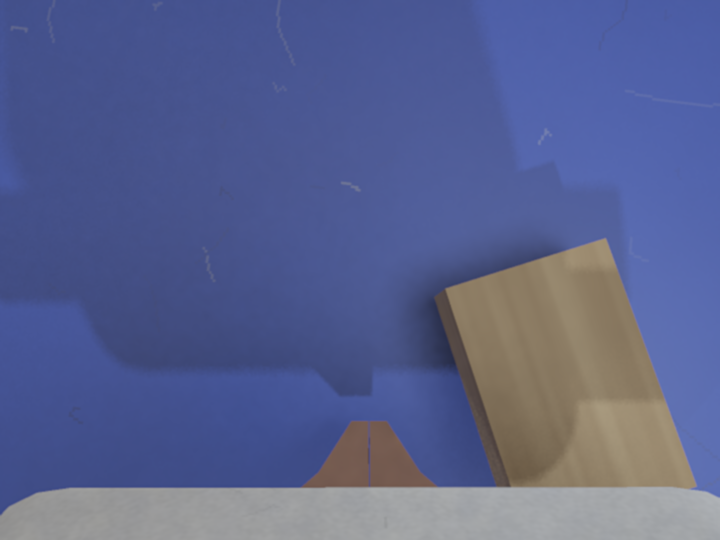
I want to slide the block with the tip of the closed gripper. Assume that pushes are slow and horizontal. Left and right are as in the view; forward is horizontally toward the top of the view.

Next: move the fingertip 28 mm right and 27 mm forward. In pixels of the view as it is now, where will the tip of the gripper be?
(507, 303)

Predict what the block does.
It slides, and turns clockwise by about 30° (seen from above).

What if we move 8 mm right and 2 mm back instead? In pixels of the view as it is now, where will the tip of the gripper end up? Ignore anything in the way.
(412, 452)

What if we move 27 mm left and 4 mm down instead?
(234, 438)
